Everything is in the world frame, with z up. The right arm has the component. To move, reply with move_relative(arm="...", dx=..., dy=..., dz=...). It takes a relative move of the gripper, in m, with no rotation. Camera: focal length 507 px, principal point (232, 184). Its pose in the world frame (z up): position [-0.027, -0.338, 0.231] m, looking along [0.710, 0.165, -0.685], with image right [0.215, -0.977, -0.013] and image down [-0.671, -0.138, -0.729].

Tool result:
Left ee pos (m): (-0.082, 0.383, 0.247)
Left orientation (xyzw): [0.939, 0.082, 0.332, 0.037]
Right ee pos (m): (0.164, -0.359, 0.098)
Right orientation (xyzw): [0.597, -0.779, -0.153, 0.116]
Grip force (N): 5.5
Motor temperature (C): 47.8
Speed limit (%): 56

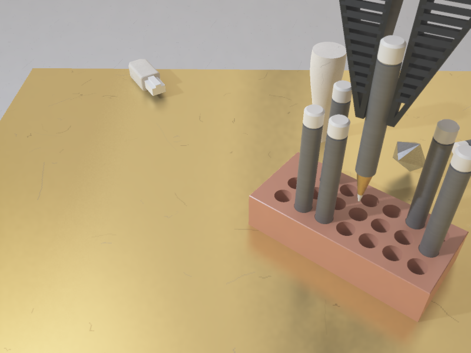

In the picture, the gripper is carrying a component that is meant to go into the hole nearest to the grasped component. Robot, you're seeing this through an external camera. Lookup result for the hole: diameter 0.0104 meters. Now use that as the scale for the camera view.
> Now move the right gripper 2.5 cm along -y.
move_relative(arm="right", dx=0.000, dy=-0.025, dz=0.000)
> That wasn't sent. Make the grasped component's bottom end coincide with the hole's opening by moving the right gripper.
move_relative(arm="right", dx=0.001, dy=0.003, dz=-0.023)
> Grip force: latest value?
5.5 N
